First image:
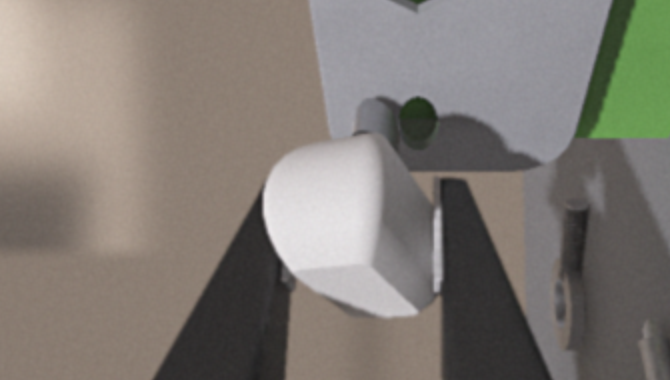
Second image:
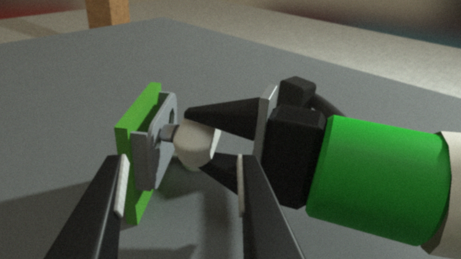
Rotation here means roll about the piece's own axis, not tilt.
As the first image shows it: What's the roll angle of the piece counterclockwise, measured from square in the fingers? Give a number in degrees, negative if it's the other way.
20
